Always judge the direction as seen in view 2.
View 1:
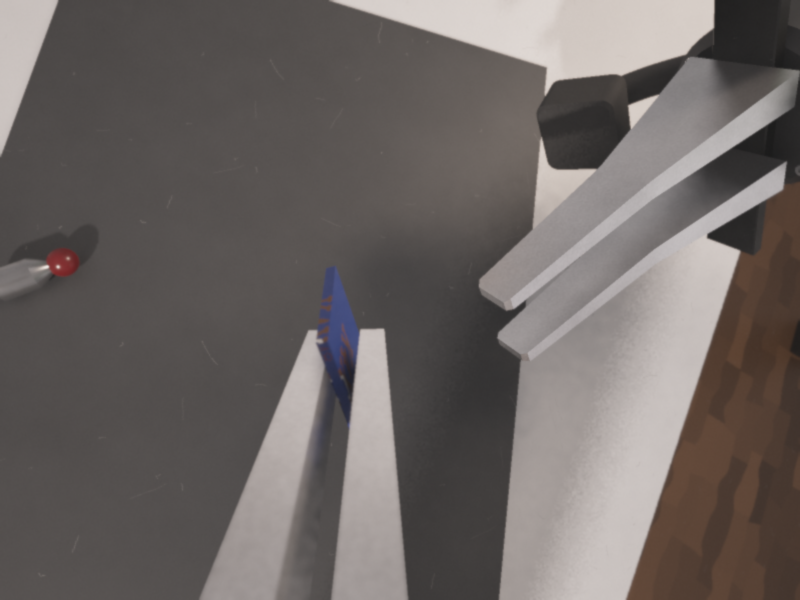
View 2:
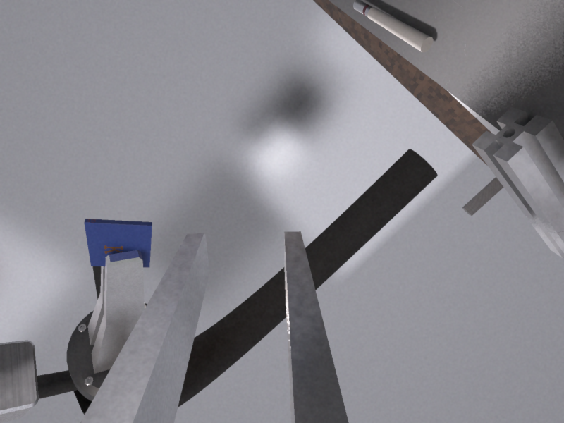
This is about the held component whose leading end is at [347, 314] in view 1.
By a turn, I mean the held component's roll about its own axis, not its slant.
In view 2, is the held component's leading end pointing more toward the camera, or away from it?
toward
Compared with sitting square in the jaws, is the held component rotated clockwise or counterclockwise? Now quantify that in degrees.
clockwise, 14°
